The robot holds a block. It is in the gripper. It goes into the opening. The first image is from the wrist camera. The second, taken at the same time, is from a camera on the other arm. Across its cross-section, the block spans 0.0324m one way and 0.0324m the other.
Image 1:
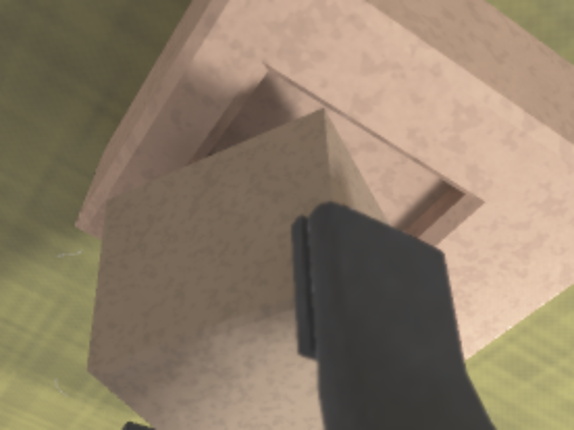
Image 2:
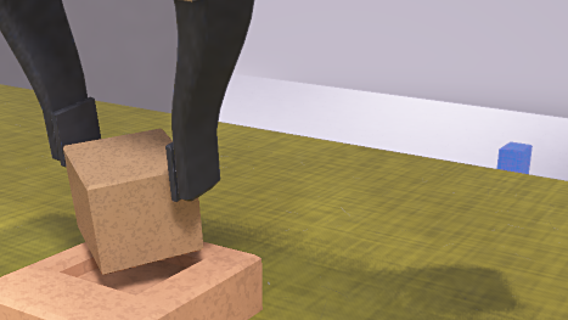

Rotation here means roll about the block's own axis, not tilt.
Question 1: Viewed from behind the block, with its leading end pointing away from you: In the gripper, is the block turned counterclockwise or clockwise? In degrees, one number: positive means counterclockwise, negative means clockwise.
-32
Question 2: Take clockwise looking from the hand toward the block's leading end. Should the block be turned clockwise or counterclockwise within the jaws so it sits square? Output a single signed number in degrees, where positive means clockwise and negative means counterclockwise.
-32
